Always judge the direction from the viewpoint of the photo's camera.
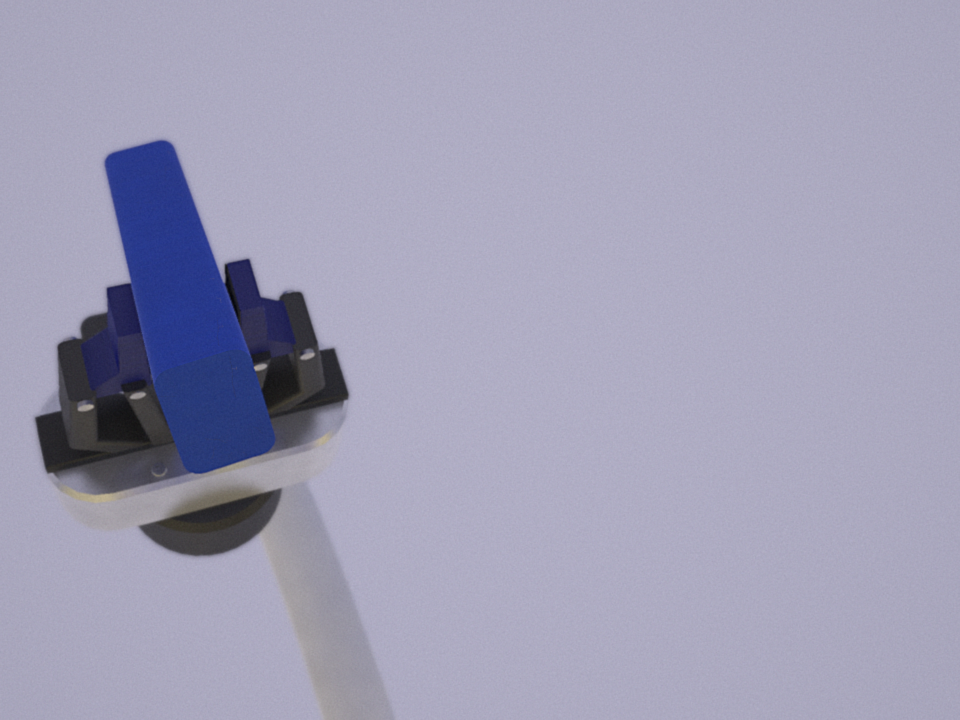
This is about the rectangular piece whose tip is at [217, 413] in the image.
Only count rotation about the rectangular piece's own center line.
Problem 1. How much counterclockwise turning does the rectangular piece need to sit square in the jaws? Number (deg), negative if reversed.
-6
